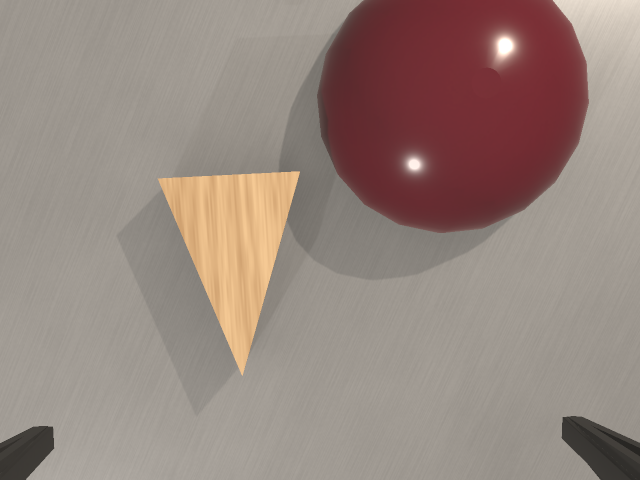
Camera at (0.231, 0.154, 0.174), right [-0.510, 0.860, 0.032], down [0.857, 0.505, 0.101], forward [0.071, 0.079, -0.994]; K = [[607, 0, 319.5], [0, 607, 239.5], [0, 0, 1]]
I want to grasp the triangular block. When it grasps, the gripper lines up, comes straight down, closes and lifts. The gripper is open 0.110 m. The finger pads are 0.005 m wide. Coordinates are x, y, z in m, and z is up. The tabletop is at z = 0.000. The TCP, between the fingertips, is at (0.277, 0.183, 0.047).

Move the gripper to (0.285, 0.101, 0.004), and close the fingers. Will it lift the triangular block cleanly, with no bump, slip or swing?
No

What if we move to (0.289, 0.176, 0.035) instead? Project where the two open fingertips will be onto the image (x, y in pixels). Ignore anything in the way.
(22, 442) and (489, 433)

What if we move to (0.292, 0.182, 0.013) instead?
(74, 425) and (475, 418)
